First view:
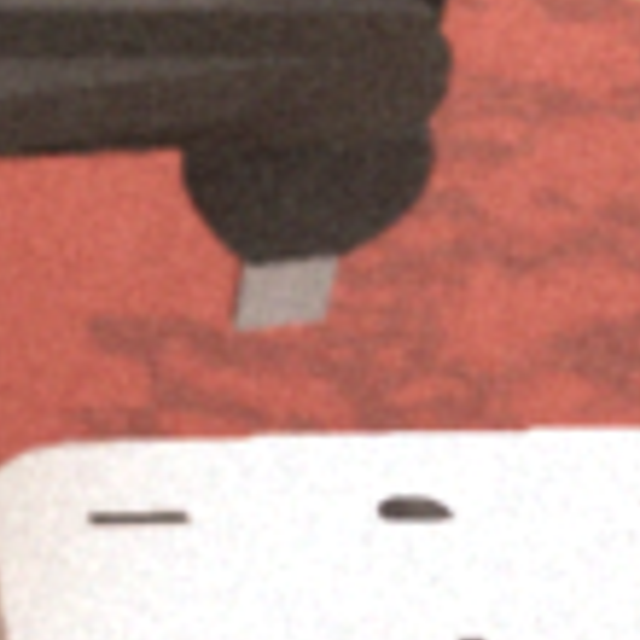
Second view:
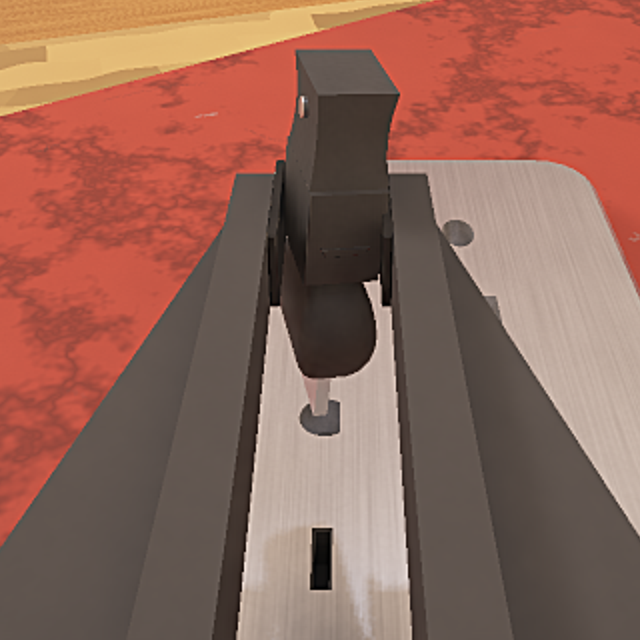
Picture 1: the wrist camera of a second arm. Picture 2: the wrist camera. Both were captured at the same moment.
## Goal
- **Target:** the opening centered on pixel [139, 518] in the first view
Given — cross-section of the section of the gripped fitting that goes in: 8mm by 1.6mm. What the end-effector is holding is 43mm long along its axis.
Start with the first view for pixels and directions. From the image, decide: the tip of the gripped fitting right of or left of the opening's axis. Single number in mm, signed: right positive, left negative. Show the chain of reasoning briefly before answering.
Lower end at (275, 320), opening at (139, 518)
Gap along the axis ≈ 17.7 mm
Pushed straight in, it lands at (249, 510)
Its miss has a component of 108.0 px right
Scale that way ≈ 11.62 px/mm
Offset = 108.0 / 11.62 = 9.3 mm
Answer: 9.3
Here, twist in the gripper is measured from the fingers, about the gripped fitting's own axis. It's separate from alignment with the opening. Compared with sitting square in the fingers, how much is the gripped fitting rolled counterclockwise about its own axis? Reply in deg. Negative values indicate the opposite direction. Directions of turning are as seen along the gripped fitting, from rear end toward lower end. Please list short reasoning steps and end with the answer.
Across its lower end, its midline runs from (232, 326) to (318, 315)
Square in the fingers, that would run from (229, 320) to (321, 320)
So it's rolled about 13° counterclockwise
Answer: 13
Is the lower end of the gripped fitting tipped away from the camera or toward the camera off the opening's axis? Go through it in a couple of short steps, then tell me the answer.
If it were straight, the gripped fitting would be seen about 64° from end-on
It's seen about 60° from end-on
Its rear end leans 64 - 60 = 4° toward the camera, so its lower end points away from the camera
Answer: away
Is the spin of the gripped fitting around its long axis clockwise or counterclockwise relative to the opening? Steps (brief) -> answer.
Across its lower end, its midline runs from (232, 326) to (318, 315)
Matched to the opening, that would run from (229, 320) to (321, 320)
So it's rolled about 13° counterclockwise
Answer: counterclockwise
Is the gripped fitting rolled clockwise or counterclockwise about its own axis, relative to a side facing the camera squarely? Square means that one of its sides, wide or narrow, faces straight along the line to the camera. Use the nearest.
counterclockwise
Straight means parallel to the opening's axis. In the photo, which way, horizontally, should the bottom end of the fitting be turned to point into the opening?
Right
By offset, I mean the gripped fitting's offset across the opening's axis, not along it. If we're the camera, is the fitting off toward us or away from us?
away from us
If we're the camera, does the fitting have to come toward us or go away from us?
toward us
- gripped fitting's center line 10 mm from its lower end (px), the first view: (297, 207)
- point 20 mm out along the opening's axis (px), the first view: (162, 301)
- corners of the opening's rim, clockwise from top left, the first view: (89, 513), (185, 511), (189, 523), (92, 525)
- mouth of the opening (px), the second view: (321, 558)
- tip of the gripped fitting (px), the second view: (313, 393)
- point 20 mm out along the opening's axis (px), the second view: (319, 438)
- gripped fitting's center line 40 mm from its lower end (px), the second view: (342, 97)
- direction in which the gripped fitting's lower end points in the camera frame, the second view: [-0.09, 0.88, 0.46]
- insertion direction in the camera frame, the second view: [0.00, 0.88, 0.48]
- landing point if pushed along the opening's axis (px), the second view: (315, 495)
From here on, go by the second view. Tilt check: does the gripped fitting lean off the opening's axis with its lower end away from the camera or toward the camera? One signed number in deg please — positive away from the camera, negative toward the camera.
-1
